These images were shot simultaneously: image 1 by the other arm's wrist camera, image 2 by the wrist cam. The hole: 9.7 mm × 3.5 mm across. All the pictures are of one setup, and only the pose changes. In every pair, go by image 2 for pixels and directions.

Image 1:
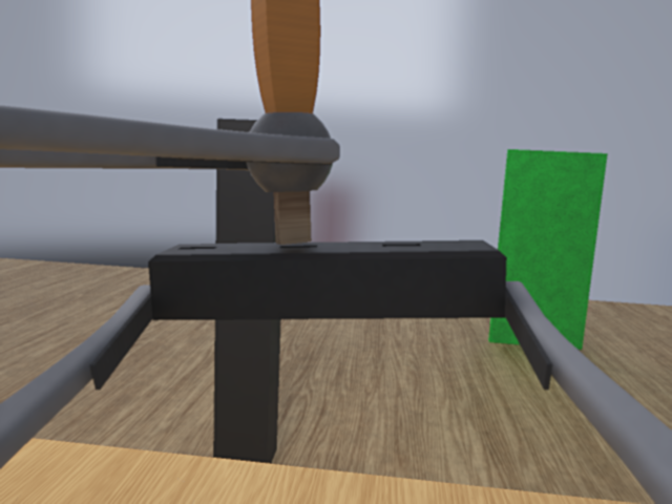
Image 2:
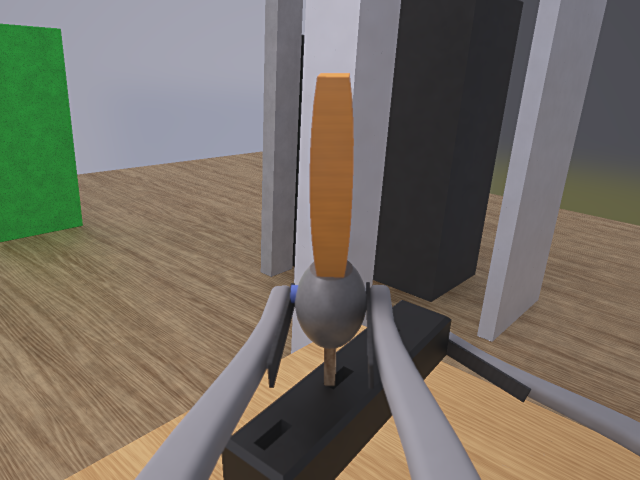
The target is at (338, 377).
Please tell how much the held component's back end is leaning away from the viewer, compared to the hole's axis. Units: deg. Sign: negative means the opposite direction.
1
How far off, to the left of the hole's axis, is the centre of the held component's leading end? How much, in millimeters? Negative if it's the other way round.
2.4
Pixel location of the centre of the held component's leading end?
(330, 375)
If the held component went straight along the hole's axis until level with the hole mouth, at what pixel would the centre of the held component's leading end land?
(329, 377)

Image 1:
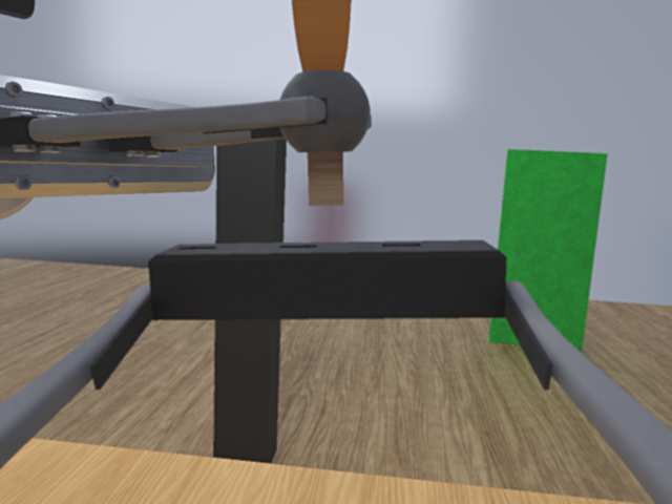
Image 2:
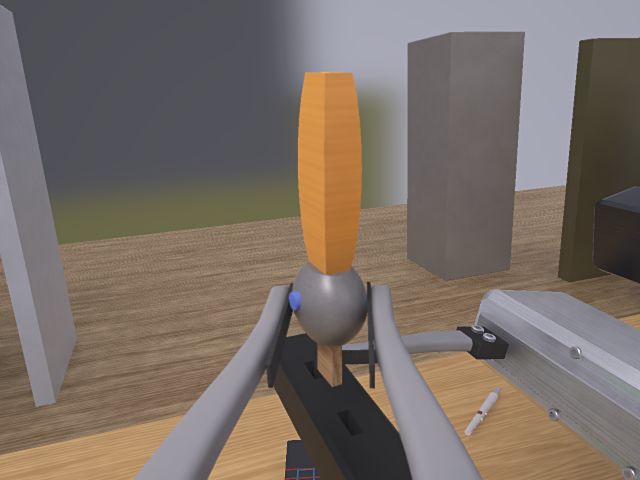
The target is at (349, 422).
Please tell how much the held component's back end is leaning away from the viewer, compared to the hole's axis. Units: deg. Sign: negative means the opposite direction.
0
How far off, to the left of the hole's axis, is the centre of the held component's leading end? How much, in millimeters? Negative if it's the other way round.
5.5
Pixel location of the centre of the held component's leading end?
(329, 376)
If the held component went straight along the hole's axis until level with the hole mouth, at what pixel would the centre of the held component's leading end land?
(329, 408)

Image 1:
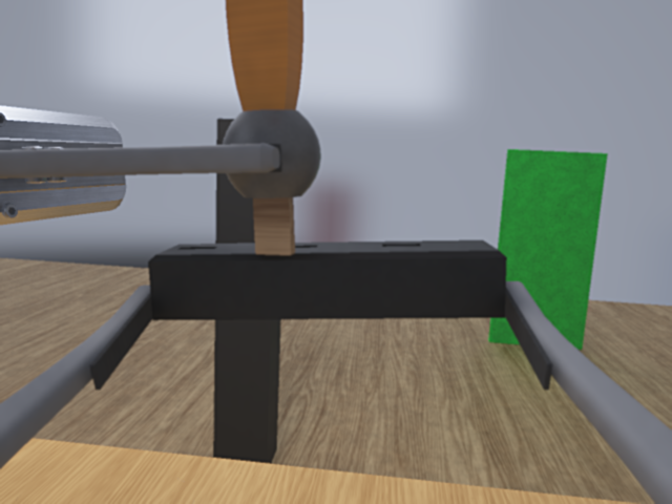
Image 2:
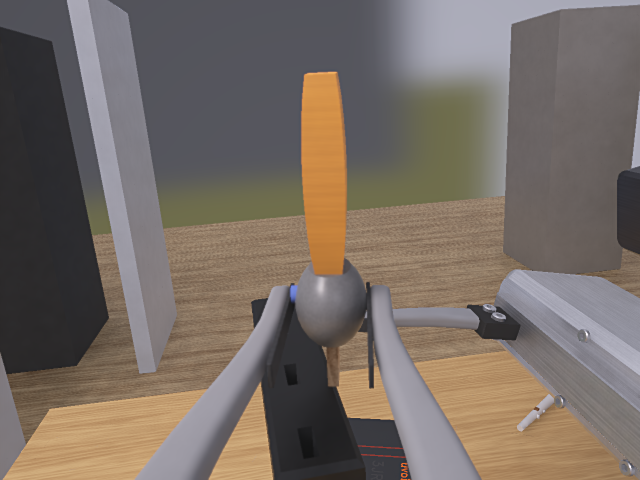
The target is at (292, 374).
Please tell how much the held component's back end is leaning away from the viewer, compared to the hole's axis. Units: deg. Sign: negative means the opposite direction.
0
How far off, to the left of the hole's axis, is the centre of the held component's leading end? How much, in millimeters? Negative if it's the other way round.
-11.4
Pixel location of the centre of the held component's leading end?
(334, 376)
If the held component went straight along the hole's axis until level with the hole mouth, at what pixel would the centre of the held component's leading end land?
(334, 377)

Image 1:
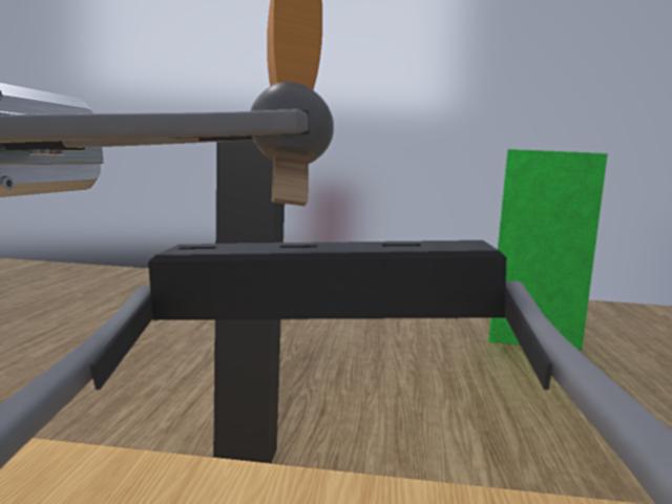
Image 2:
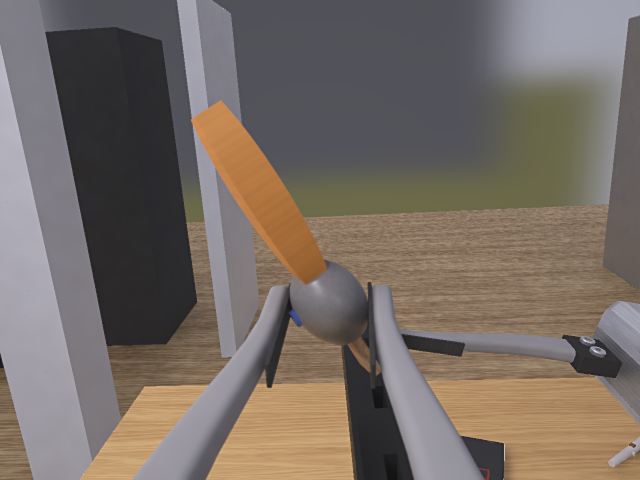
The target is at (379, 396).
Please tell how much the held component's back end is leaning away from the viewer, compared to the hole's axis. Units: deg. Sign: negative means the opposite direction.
-4
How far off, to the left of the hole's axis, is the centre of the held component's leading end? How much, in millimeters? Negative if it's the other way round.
2.0
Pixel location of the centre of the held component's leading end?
(371, 367)
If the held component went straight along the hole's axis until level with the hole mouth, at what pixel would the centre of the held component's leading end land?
(371, 402)

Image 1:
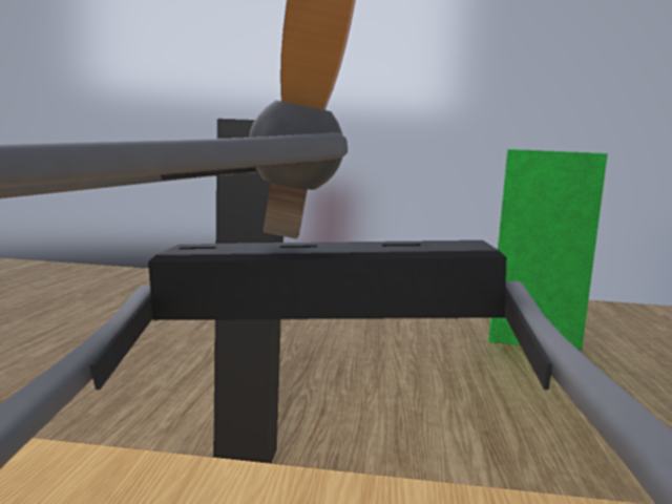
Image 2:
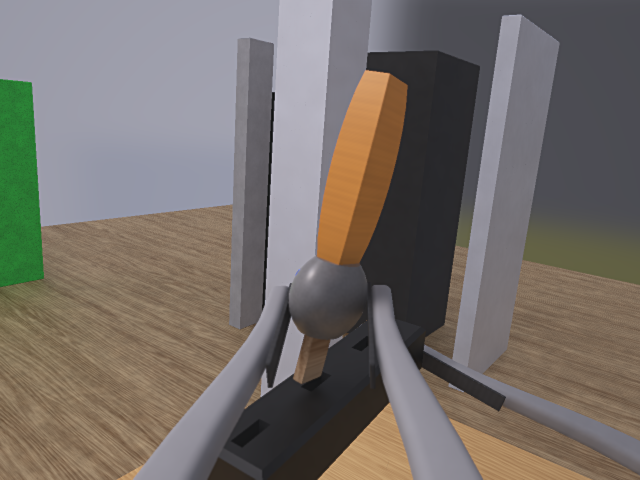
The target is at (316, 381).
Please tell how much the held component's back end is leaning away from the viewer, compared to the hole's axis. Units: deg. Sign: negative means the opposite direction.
8
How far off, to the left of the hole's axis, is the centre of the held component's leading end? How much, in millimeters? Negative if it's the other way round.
2.5
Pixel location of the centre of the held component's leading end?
(307, 377)
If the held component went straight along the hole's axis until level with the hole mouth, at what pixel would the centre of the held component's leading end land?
(306, 388)
